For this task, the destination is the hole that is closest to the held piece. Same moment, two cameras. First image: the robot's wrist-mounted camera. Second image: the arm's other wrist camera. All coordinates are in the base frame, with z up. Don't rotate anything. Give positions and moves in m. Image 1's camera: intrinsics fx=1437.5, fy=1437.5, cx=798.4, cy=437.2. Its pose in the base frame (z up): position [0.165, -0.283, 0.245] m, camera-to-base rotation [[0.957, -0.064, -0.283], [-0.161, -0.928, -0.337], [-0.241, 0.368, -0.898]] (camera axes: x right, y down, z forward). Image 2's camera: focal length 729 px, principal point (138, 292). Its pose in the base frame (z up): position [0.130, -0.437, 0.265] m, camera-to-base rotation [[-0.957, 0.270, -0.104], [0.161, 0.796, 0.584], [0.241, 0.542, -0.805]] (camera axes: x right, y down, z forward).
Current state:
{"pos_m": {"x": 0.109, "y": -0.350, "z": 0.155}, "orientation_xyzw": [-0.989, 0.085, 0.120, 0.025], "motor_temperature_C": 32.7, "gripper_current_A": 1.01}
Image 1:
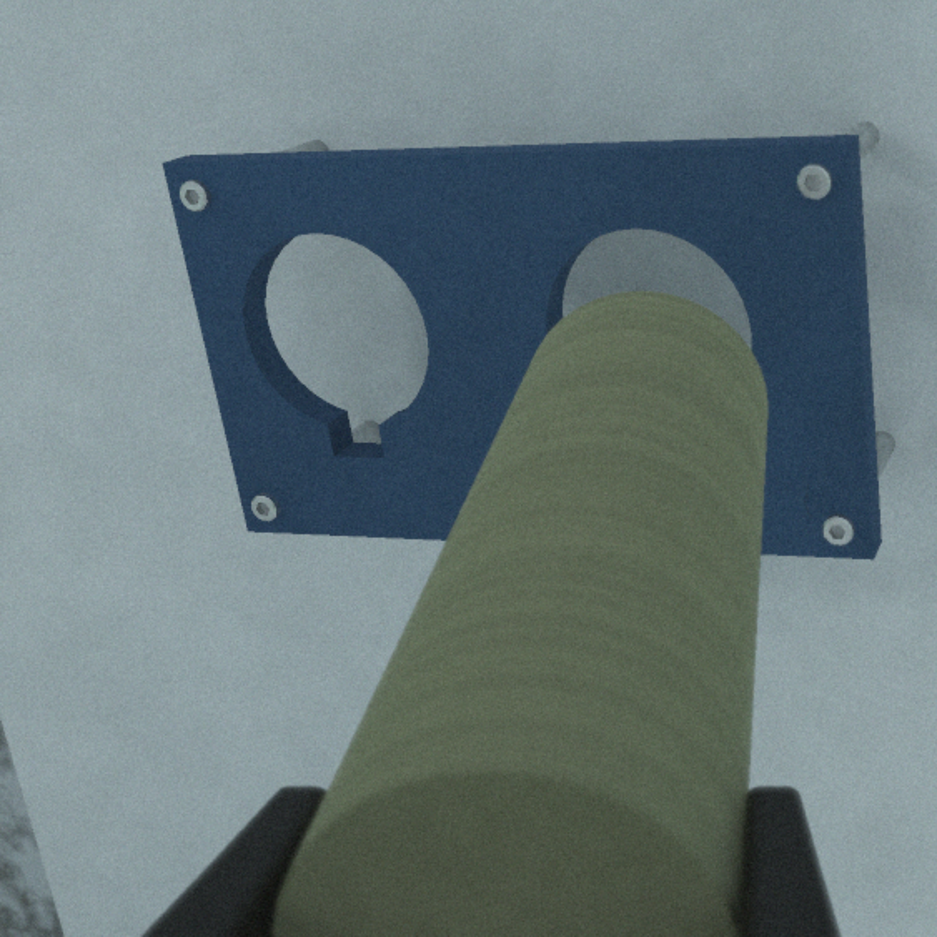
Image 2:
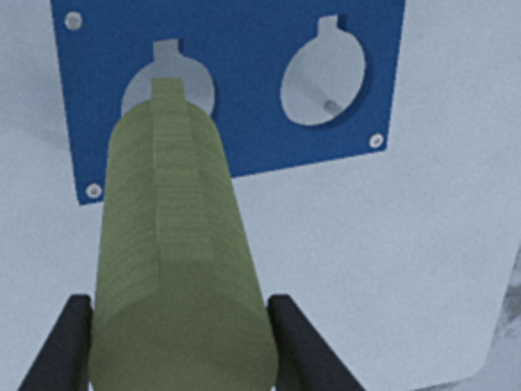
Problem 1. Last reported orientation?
[-0.989, 0.085, 0.120, 0.025]
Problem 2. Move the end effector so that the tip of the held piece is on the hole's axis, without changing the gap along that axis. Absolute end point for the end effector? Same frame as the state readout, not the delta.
{"x": 0.098, "y": -0.349, "z": 0.155}
